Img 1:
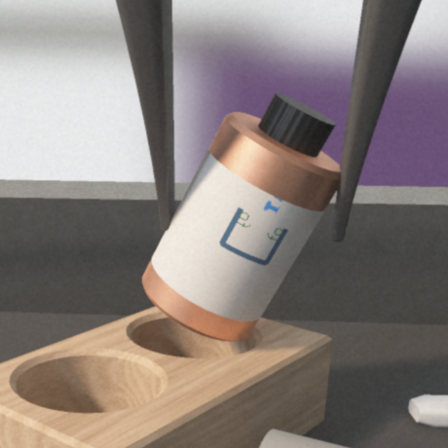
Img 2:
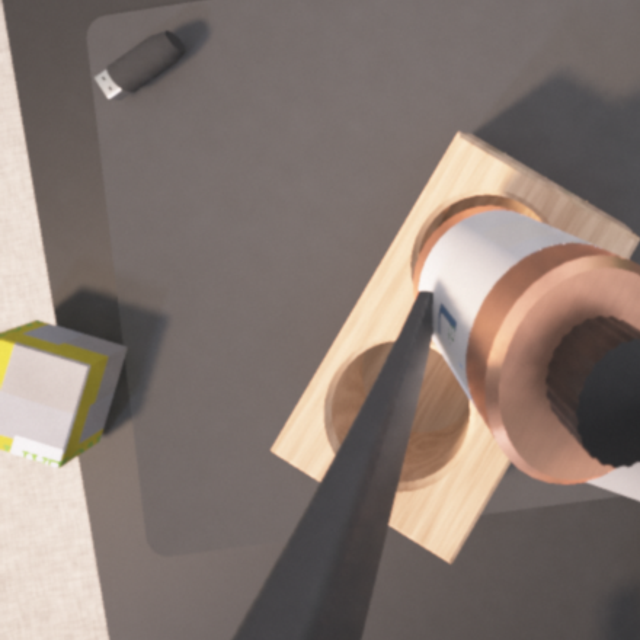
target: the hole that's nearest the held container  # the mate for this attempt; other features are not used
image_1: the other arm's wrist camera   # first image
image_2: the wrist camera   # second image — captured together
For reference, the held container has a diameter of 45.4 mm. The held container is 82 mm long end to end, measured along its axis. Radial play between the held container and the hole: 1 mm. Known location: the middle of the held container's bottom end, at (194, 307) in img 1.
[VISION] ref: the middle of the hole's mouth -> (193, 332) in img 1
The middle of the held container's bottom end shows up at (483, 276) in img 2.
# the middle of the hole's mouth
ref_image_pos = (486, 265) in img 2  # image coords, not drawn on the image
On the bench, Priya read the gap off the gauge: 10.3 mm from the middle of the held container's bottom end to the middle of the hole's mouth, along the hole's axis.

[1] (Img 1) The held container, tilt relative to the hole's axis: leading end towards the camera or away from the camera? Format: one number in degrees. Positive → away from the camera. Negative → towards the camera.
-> 5
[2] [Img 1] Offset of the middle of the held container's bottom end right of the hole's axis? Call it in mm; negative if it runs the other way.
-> -0.1
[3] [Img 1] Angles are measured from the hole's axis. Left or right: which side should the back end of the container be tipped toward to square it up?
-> Left
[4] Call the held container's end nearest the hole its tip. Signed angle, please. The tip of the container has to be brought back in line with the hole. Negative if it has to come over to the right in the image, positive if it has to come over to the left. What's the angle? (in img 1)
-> -24°
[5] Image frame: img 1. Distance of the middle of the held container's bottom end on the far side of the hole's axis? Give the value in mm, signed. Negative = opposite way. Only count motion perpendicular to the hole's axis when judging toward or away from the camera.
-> -1.2
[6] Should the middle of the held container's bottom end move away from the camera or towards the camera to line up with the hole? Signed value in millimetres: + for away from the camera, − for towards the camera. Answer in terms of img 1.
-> 1.2
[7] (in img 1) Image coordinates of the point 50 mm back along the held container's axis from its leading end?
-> (259, 191)
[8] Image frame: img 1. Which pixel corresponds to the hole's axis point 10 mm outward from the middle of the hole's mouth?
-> (194, 307)
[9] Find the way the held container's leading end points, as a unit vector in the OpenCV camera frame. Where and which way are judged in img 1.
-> [-0.42, 0.82, 0.40]
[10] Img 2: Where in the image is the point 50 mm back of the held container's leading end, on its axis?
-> (553, 335)
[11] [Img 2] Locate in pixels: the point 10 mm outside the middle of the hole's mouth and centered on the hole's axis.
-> (483, 272)
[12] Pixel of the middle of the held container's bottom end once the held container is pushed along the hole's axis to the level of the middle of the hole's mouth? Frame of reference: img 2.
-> (486, 268)
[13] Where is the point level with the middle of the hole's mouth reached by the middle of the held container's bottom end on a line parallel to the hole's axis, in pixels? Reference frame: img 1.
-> (193, 333)
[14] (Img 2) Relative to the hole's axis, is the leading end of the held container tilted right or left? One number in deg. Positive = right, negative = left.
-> -25
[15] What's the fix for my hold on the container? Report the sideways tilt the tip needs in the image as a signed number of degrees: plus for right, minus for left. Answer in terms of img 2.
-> 25°
